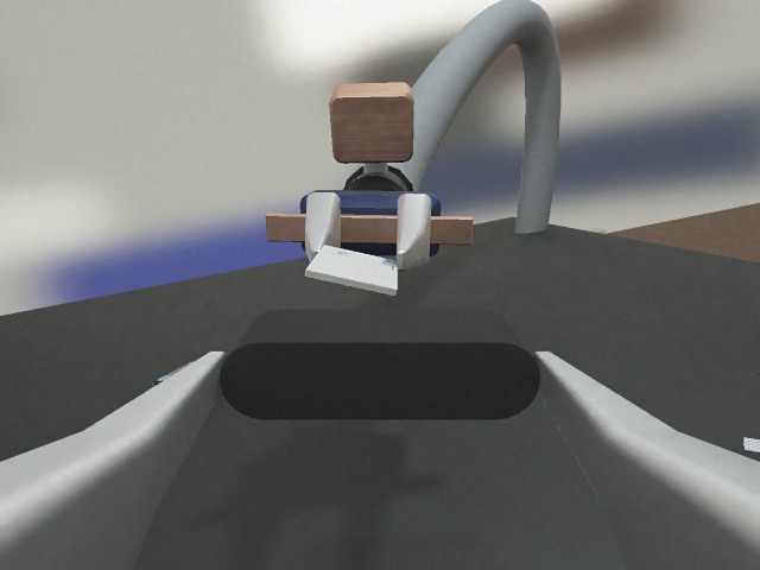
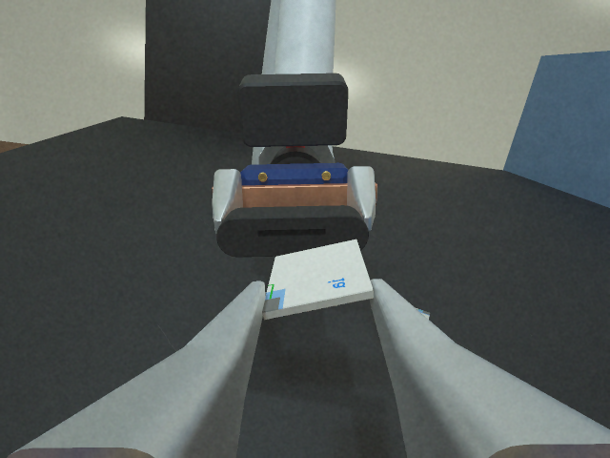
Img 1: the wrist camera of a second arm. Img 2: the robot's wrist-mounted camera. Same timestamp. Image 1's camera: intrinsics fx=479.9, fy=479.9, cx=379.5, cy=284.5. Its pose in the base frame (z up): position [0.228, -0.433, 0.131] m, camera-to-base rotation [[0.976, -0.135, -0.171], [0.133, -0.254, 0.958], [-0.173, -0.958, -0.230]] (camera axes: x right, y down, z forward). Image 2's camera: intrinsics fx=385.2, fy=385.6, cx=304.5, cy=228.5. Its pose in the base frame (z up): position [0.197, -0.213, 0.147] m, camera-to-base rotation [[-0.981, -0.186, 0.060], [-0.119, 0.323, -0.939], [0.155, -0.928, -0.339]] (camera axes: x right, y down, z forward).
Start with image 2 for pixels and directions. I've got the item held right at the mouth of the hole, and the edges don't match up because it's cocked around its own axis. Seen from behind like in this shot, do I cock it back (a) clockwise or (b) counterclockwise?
a
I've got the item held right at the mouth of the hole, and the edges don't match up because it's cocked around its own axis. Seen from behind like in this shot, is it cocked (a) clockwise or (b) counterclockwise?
b
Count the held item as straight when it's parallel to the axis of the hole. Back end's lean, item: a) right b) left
b
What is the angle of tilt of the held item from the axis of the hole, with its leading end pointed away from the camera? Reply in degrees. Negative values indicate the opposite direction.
-1
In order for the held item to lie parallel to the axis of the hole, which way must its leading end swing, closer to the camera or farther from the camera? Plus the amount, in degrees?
1° farther
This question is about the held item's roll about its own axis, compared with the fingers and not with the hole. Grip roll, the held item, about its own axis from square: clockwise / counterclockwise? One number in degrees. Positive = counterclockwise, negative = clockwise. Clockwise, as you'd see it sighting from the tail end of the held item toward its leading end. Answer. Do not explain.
12
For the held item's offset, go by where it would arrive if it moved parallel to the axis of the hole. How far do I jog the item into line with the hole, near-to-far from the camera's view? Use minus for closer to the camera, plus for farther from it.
+2.7 mm
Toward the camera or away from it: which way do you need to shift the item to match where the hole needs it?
Away
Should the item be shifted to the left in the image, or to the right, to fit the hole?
It should be shifted to the left.
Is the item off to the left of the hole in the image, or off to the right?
It's off to the right.
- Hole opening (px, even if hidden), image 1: [381, 335]
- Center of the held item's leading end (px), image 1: [351, 283]
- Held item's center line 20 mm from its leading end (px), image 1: [357, 264]
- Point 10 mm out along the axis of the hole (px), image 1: [381, 318]
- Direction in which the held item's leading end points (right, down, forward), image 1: [-0.03, 0.28, -0.96]
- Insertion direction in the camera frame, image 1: [0.00, 0.30, -0.95]
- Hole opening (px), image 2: [291, 232]
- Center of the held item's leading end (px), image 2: [316, 251]
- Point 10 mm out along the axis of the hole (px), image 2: [291, 241]
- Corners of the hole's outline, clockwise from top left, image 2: [257, 230], [325, 228], [325, 235], [258, 236]
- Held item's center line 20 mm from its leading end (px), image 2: [317, 280]
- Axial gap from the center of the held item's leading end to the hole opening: 0.0276 m
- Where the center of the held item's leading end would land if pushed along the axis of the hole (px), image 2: [313, 225]
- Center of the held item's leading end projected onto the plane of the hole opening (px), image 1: [343, 323]
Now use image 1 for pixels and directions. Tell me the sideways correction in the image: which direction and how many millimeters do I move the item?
Right, 8.0 mm
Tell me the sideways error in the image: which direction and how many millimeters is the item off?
Left, 8.0 mm
